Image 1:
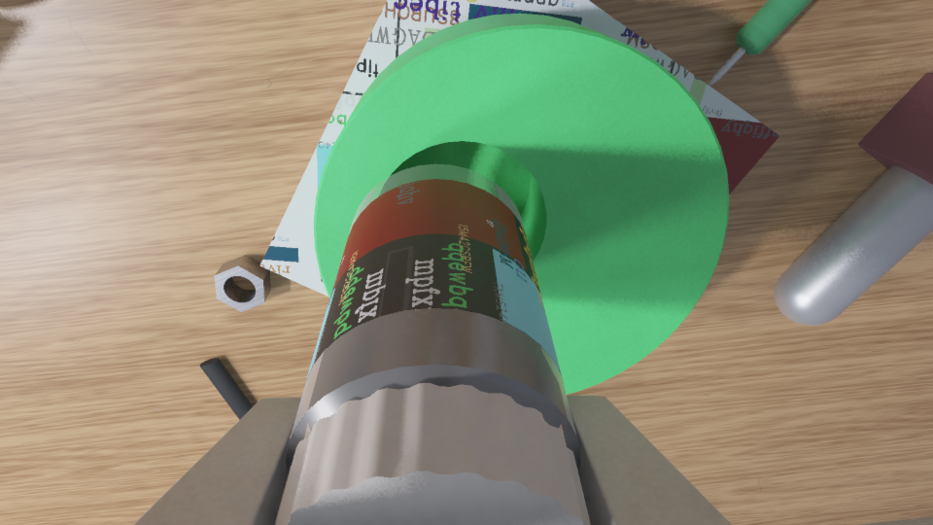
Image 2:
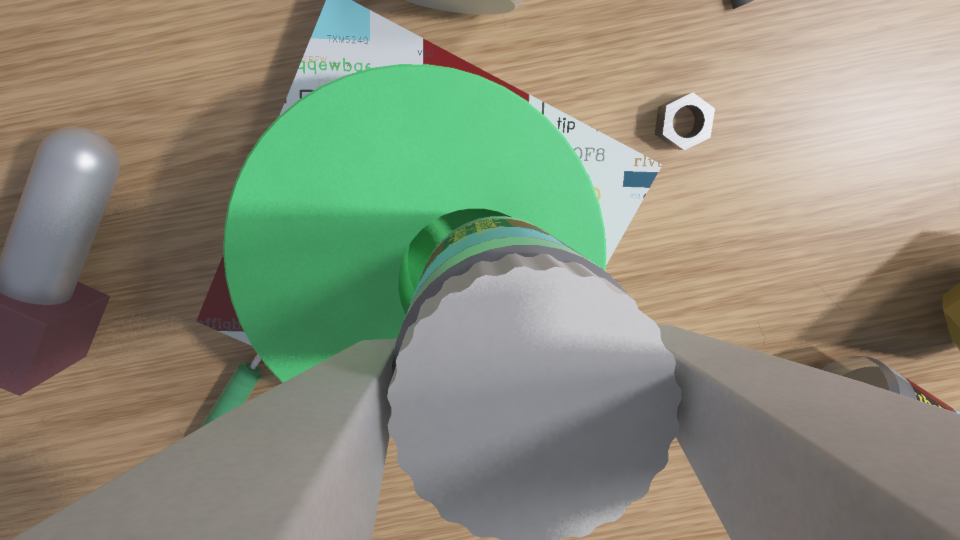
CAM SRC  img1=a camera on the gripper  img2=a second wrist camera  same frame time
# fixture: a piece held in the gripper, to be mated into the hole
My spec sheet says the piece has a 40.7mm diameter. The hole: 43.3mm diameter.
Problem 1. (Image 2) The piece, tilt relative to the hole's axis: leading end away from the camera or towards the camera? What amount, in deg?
Away, 4°

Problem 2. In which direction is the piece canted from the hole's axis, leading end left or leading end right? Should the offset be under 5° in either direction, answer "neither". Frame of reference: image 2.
neither

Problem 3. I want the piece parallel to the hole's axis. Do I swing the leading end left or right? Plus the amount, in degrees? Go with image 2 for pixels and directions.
Right, 1°
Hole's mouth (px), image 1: x=461, y=225
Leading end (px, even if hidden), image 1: x=438, y=241
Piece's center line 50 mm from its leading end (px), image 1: x=436, y=400
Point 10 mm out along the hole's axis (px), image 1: x=462, y=243
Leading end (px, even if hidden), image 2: x=497, y=292
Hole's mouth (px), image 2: x=475, y=285
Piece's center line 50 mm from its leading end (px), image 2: x=515, y=348
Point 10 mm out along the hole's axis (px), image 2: x=476, y=294
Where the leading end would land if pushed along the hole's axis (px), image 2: x=495, y=283
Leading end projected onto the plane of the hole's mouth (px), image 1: x=438, y=225

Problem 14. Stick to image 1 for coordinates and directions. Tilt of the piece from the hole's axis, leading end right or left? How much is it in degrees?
Right, 1°
